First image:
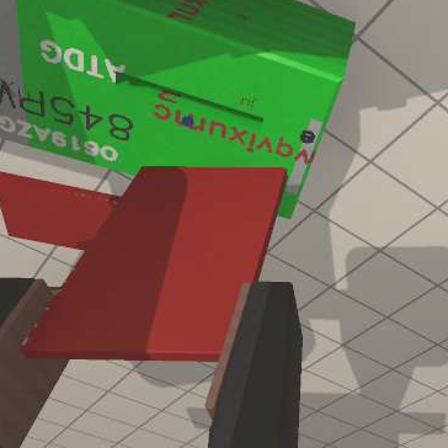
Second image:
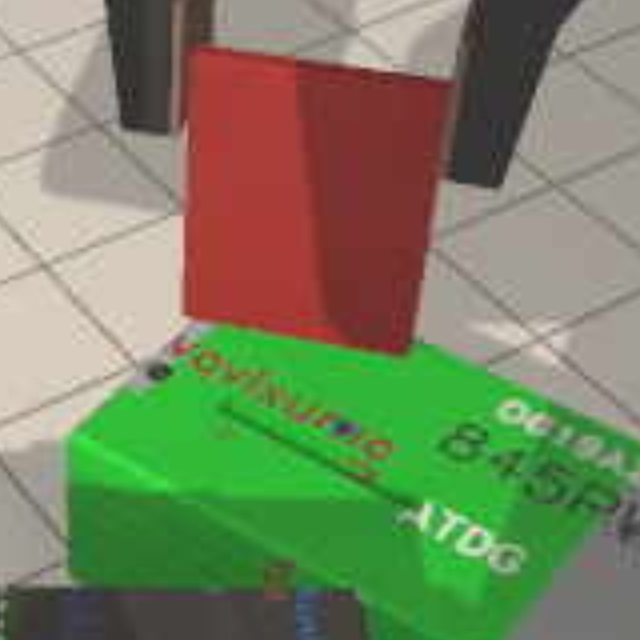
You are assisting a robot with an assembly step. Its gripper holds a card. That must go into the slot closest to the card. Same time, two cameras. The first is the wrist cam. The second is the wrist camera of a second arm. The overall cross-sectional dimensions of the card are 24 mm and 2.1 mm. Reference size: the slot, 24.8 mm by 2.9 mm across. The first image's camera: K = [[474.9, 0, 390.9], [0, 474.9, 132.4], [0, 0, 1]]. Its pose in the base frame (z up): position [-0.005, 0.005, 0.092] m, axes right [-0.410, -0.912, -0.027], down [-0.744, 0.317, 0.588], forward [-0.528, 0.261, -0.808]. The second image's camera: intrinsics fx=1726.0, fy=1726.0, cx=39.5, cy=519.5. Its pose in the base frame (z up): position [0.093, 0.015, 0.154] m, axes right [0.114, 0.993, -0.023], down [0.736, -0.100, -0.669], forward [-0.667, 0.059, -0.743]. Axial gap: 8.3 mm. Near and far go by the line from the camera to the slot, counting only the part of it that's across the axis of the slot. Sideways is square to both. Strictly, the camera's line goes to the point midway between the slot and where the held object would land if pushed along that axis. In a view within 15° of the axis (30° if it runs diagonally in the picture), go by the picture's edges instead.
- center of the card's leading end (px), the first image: x=215, y=170
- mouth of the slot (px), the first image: x=190, y=102
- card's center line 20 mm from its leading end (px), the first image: x=169, y=269
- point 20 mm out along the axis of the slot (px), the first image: x=137, y=179
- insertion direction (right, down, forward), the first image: [0.03, -0.59, 0.81]
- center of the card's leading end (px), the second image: x=295, y=332
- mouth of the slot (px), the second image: x=320, y=452
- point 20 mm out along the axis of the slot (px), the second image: x=341, y=306
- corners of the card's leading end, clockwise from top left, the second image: x=186, y=305, x=411, y=346, x=407, y=359, x=181, y=318
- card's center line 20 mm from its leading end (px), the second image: x=310, y=175
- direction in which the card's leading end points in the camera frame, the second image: [0.03, 0.68, 0.74]
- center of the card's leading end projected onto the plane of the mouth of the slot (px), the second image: x=288, y=389
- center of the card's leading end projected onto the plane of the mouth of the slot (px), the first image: x=230, y=140

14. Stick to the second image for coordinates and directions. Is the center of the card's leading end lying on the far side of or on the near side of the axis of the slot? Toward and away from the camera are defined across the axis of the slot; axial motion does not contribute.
far side

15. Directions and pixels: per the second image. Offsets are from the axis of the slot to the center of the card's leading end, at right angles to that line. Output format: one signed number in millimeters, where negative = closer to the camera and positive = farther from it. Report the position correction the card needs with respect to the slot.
-8.8

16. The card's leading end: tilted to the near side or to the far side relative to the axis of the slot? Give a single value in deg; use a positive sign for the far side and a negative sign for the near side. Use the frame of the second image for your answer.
0

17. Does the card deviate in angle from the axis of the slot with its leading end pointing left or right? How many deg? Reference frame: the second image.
1 degree right

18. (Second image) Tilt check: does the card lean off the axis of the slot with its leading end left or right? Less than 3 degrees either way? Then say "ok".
ok

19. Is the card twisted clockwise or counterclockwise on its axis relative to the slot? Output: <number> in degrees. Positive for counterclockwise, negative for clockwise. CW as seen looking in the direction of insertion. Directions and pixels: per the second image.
21
